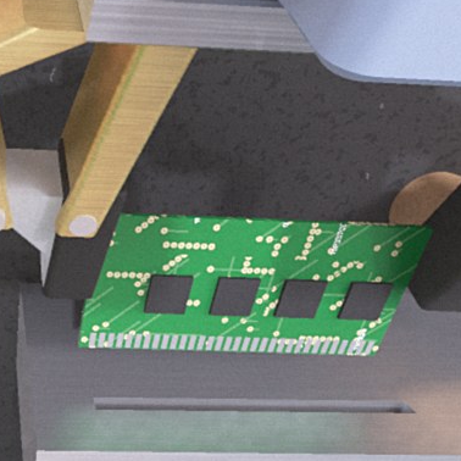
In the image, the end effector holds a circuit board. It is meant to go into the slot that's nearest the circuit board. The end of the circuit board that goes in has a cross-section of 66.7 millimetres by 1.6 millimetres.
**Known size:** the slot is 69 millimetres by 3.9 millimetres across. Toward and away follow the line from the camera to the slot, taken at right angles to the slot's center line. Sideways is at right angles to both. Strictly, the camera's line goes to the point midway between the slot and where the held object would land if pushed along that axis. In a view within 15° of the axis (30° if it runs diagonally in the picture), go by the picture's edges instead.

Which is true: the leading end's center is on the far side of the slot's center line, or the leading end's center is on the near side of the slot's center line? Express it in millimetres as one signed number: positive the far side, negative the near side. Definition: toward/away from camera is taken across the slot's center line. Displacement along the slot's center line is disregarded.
+4.4

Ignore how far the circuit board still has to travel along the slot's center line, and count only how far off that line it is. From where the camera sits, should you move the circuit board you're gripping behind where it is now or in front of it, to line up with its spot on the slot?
In front

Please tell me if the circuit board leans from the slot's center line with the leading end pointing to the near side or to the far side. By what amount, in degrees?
Near side, 1°

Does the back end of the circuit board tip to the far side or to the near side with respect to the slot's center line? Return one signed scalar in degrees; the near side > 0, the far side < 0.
-1

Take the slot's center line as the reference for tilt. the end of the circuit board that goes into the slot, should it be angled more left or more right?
right

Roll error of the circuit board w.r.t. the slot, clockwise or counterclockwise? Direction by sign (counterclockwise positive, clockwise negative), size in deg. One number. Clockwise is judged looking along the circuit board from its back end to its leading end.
+1

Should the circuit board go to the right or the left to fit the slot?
It should go to the right.

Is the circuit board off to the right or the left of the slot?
It's off to the left.

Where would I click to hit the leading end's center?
(226, 349)

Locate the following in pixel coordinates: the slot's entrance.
(252, 405)

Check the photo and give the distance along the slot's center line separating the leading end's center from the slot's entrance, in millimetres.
9.1 mm

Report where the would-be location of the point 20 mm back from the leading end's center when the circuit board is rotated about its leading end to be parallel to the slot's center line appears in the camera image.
(247, 270)

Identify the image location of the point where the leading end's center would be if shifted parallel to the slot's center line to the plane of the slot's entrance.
(218, 381)
